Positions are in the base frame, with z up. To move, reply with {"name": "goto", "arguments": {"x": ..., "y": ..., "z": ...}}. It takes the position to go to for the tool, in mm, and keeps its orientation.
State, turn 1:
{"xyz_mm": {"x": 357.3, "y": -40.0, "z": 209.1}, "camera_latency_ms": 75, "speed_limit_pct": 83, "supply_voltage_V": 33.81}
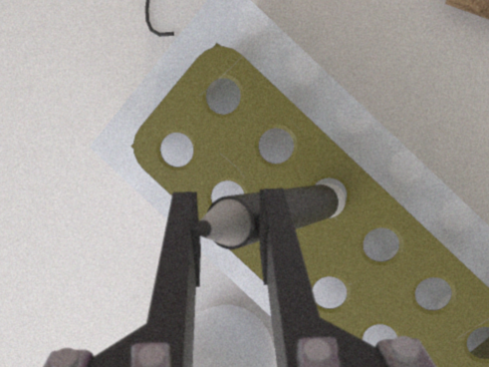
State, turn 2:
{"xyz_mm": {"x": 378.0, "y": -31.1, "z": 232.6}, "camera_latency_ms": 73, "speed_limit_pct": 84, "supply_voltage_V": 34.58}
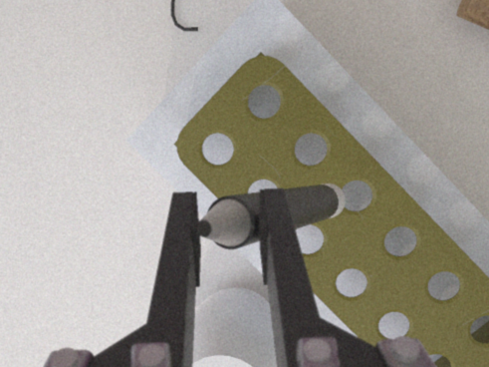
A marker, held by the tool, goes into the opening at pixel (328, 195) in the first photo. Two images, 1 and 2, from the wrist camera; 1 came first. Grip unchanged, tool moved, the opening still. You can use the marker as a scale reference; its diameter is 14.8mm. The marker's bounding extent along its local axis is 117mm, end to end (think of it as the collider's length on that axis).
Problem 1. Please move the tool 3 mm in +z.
{"name": "goto", "arguments": {"x": 378.0, "y": -31.1, "z": 235.6}}
